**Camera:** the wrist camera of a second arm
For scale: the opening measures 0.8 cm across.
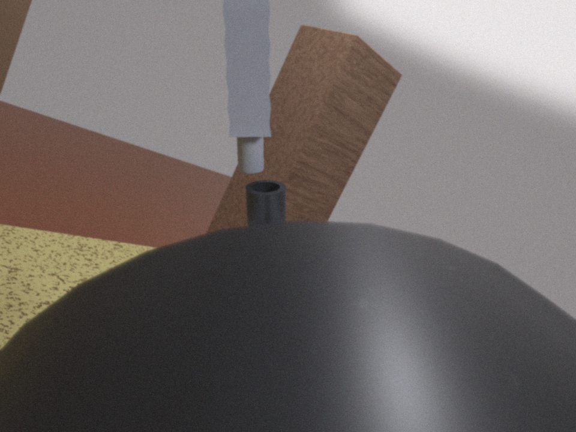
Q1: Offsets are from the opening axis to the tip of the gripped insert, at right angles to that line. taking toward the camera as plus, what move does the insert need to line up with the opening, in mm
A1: +7.5 mm
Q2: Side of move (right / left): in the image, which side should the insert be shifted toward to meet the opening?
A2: Right
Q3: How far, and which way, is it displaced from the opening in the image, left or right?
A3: 4.1 mm left
